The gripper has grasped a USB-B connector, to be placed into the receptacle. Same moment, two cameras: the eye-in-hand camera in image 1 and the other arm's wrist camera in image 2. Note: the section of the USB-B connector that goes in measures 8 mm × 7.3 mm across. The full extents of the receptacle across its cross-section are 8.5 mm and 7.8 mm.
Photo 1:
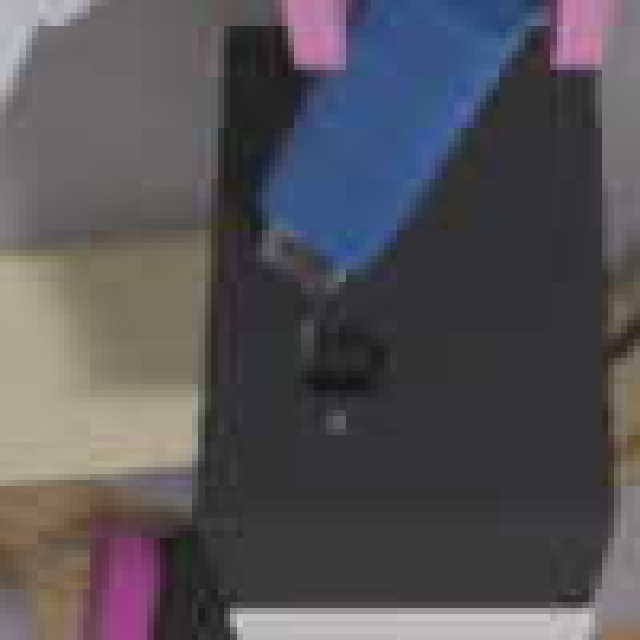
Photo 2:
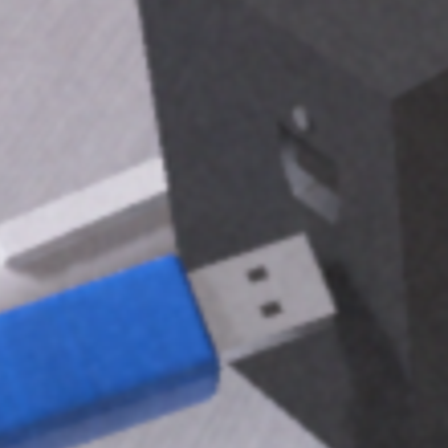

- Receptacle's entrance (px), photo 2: [310, 176]
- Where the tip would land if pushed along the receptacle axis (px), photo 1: [309, 264]
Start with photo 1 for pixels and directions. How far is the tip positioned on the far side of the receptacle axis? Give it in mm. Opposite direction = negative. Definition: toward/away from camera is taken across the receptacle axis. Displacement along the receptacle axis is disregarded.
10.0
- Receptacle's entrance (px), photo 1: [338, 355]
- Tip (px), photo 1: [308, 253]
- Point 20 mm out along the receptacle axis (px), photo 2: [132, 277]
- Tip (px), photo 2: [319, 283]
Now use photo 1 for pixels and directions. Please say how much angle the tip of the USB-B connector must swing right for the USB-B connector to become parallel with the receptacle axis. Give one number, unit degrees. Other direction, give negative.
18
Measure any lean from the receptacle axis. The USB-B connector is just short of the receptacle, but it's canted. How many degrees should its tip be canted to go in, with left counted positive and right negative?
-18°
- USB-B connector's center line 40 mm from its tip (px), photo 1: [430, 35]
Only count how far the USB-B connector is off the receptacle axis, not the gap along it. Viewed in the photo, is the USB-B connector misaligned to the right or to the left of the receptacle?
Left
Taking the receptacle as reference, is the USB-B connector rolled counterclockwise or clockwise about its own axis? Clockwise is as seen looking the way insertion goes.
Clockwise
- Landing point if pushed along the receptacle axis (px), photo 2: [339, 271]
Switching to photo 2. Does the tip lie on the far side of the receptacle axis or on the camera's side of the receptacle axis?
Far side
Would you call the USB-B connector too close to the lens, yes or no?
No
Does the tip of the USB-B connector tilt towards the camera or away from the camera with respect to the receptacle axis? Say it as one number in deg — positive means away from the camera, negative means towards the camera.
-14
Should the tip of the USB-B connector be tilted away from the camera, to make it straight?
Yes
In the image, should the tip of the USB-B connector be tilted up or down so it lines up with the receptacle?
up
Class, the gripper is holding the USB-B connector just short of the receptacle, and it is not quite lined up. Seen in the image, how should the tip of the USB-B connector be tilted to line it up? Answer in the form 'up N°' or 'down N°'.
up 11°
